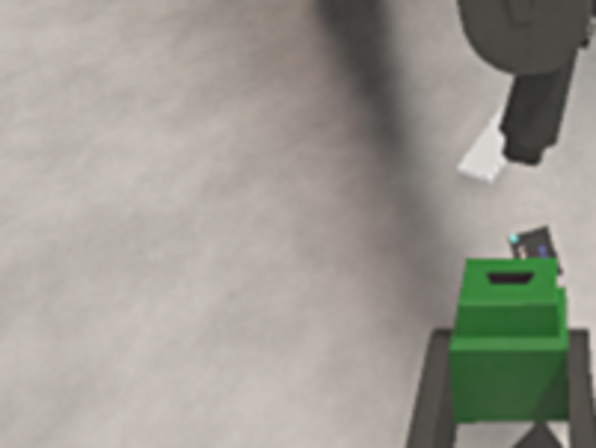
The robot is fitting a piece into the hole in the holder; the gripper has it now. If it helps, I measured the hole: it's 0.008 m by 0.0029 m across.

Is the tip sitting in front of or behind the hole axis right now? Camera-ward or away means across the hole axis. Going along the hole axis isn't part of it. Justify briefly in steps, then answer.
Tip at (520, 161), hole at (509, 278)
Gap along the axis ≈ 12.7 mm
Pushed straight in, it lands at (522, 222)
Its miss has a component of 54.8 px away from the viewer
Scale that way ≈ 4.01 px/mm
Offset = 54.8 / 4.01 = 13.7 mm
Answer: behind
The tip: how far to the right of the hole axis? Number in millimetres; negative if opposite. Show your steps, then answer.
Tip at (520, 161), hole at (509, 278)
Gap along the axis ≈ 12.7 mm
Pushed straight in, it lands at (522, 222)
Its miss has a component of 14.1 px to the right
Scale that way ≈ 5.92 px/mm
Offset = 14.1 / 5.92 = 2.4 mm
Answer: 2.4
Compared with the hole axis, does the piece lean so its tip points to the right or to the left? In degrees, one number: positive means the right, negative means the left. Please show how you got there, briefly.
Tip at (520, 161)
10 mm back along its center line: (534, 110)
If it were straight, that would be at (519, 109)
The difference has a component of 14.9 px to the right
At about 5.94 px/mm, that's 14.9 / 5.94 = 2.5 mm
Its tail end leans asin(2.5 / 10) = 14° that way, so its tip points to the left
Answer: -14
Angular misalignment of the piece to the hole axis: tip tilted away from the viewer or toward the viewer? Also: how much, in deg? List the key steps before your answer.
Tip at (520, 161)
10 mm back along its center line: (534, 110)
If it were straight, that would be at (519, 109)
The difference has a component of 0.2 px away from the viewer
At about 2.88 px/mm, that's 0.2 / 2.88 = 0.1 mm
Its tail end leans asin(0.1 / 10) = 1° that way, so its tip points toward the viewer
Answer: 1° toward
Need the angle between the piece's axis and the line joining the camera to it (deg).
59
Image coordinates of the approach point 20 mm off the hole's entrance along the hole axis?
(506, 170)
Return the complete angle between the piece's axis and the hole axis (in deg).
15
